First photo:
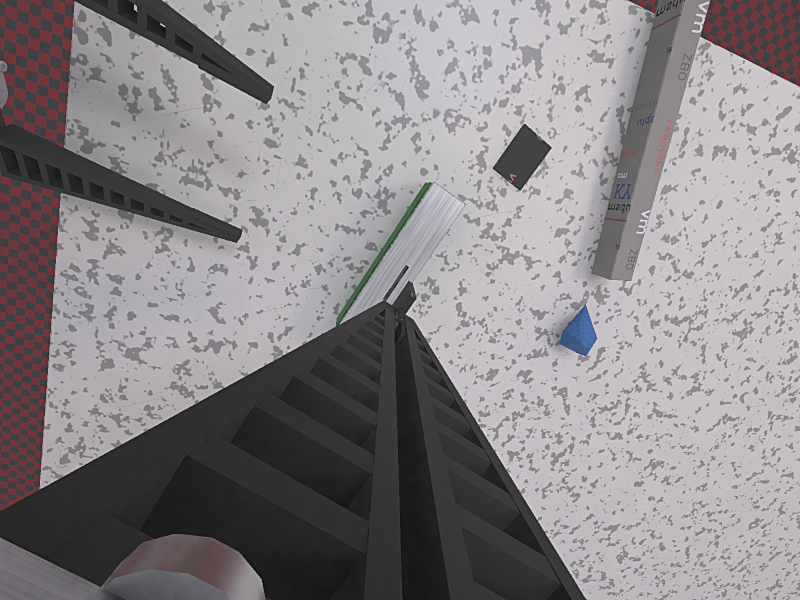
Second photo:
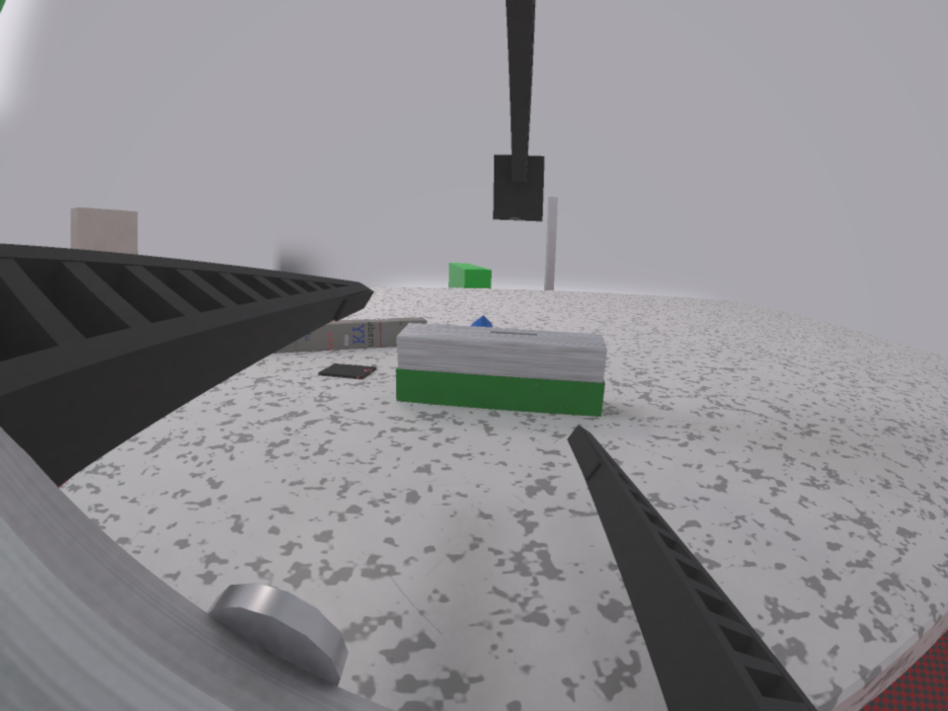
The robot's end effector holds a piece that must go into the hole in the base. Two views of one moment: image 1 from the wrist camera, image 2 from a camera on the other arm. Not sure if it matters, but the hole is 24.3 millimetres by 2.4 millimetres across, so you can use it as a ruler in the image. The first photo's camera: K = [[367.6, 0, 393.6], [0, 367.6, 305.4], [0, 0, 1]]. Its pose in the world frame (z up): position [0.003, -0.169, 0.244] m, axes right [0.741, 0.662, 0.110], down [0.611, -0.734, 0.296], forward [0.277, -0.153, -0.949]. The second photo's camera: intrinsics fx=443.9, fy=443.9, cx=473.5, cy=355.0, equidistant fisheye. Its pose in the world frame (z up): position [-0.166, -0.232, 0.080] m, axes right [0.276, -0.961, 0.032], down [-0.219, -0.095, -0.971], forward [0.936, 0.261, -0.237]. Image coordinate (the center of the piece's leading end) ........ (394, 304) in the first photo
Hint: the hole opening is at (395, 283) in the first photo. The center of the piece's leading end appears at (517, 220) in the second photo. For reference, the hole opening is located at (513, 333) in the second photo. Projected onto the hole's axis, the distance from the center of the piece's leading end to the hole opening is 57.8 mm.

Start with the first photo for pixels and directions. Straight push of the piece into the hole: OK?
Yes. It's lined up and straight, so push it straight in.
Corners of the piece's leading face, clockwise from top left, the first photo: (408, 280), (412, 283), (381, 328), (377, 326)
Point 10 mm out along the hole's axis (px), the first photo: (395, 286)
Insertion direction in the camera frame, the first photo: [0.01, -0.22, 0.98]
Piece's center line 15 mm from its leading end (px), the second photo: (518, 189)
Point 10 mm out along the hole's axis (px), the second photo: (514, 314)
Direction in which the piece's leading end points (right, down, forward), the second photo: [-0.01, 0.93, 0.37]
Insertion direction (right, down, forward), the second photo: [-0.01, 0.93, 0.37]
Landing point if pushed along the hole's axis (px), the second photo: (513, 333)
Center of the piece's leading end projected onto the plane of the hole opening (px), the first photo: (395, 283)
